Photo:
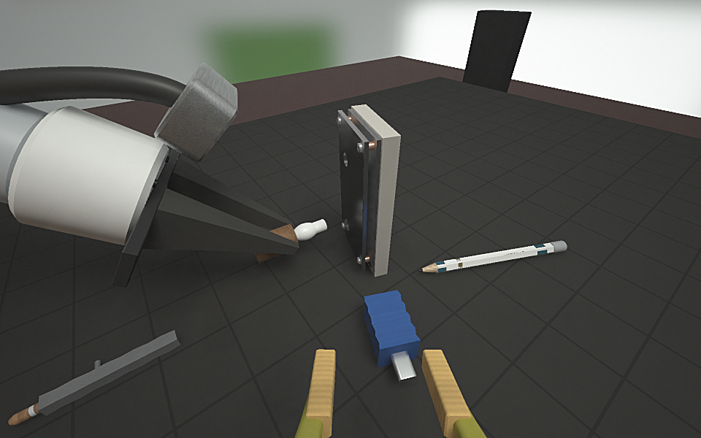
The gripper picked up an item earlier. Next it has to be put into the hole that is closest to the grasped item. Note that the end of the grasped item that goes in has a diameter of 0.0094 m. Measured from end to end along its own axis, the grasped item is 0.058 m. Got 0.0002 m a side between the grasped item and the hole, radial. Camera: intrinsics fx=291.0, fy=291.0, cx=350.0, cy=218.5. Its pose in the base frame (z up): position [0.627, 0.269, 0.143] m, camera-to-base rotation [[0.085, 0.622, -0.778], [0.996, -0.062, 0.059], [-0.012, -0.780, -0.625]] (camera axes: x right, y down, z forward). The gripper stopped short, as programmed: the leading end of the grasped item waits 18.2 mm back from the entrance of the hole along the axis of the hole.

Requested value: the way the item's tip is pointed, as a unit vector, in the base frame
[-0.44, 0.90, -0.01]
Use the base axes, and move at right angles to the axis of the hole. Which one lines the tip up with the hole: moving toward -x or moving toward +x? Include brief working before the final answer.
Move toward the bottom of the picture ≈ 3.9 mm, along [0.63, 0.14, -0.76]
Move away from the viewer ≈ -2.0 mm, along [-0.74, -0.16, -0.65]
x: 3.9 × 0.63 + -2.0 × -0.74 = 3.9 mm
=> +x
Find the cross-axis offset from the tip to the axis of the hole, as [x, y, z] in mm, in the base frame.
[3.9, 0.9, -1.7]
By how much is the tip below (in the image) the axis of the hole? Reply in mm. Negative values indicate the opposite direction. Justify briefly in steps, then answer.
Tip at [324, 224], hole at [347, 224]
Gap along the axis ≈ 18.2 mm
Pushed straight in, it lands at [345, 220]
Its miss has a component of 4.7 px toward the top of the picture
Scale that way ≈ 1.19 px/mm
Offset = 4.7 / 1.19 = 3.9 mm
=> -3.9
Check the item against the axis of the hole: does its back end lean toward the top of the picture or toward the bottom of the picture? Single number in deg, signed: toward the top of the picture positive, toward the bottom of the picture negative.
-9
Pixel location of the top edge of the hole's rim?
[345, 218]
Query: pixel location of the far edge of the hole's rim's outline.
[345, 224]
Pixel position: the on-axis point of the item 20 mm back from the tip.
[302, 232]
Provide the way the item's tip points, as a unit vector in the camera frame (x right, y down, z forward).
[0.86, -0.33, 0.40]
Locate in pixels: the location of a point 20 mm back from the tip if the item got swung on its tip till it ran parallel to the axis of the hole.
[300, 229]
